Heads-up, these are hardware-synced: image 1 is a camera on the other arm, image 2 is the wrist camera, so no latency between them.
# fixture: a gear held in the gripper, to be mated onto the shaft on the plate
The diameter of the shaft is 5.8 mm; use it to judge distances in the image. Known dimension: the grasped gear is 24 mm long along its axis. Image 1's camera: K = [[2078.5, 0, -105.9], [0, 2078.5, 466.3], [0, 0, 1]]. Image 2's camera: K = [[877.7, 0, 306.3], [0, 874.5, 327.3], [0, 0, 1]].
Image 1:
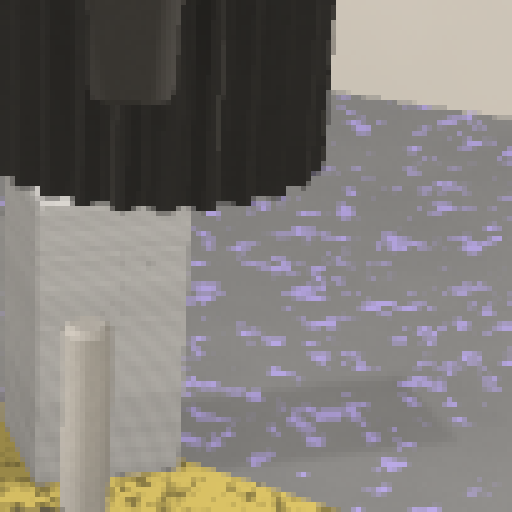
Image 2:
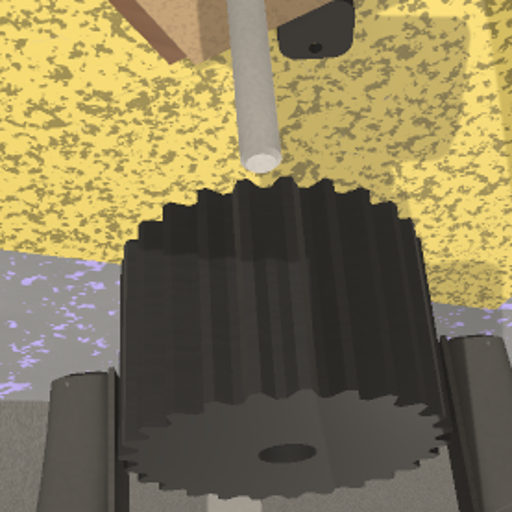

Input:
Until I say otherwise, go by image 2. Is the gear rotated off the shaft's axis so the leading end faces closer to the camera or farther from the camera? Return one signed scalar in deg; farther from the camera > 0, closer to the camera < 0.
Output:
0
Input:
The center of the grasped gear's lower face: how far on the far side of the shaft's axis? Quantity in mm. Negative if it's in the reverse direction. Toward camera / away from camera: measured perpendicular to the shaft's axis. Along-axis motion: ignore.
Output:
-7
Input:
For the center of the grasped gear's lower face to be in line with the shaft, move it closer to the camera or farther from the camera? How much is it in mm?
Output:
Farther, 7 mm
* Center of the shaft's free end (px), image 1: [88, 324]
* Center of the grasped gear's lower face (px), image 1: [156, 155]
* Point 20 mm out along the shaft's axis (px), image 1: [92, 158]
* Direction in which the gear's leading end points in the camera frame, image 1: [0.03, 0.89, 0.46]
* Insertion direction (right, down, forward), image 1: [0.02, 0.88, 0.48]
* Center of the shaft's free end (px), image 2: [261, 163]
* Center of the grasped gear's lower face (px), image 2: [272, 265]
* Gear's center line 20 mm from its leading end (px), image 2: [284, 420]
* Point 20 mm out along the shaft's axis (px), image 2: [273, 288]
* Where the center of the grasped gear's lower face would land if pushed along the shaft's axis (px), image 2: [259, 130]
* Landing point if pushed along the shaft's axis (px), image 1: [149, 330]
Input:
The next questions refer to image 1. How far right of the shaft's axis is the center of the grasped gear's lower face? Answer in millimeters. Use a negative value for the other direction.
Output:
7
